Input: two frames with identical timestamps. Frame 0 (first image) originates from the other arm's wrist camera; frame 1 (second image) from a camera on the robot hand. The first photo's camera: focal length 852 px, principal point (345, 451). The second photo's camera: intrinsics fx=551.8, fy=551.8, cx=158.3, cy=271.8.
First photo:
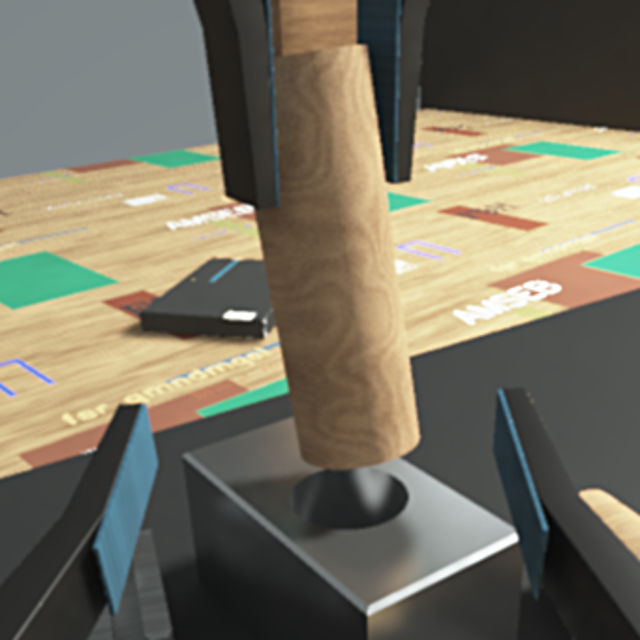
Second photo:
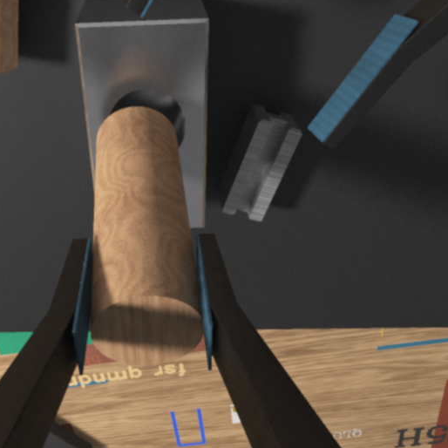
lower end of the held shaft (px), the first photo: (359, 444)
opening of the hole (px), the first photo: (349, 496)
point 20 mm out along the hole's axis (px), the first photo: (347, 419)
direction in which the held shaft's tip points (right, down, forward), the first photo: [0.16, 0.92, 0.37]
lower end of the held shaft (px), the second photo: (136, 142)
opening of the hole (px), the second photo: (146, 127)
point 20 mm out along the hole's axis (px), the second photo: (147, 151)
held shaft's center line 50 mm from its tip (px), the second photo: (142, 244)
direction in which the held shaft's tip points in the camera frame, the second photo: [-0.06, -0.73, 0.69]
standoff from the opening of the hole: 12.4 mm
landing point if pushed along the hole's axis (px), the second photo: (137, 128)
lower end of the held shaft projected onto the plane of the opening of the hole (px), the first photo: (360, 490)
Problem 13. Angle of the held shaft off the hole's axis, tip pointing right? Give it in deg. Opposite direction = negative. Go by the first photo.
8
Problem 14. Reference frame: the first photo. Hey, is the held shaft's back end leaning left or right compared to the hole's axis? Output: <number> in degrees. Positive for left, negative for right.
8
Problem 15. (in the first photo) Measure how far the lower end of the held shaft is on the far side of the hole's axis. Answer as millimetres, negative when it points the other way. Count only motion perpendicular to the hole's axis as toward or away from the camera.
2.2
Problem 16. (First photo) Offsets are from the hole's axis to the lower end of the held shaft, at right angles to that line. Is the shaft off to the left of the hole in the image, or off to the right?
It's off to the right.
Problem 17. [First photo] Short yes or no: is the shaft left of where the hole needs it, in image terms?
No
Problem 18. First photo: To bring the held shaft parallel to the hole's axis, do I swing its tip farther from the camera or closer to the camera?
farther
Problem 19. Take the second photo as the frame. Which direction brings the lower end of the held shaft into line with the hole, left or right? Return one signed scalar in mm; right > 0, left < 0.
3.4
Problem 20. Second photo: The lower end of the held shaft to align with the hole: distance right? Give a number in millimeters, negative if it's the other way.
3.4
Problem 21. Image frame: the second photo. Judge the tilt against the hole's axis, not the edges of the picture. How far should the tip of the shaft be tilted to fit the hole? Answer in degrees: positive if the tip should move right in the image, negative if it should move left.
+3°
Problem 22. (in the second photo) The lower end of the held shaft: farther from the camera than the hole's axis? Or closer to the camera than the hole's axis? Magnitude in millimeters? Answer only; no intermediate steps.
farther, 0.5 mm
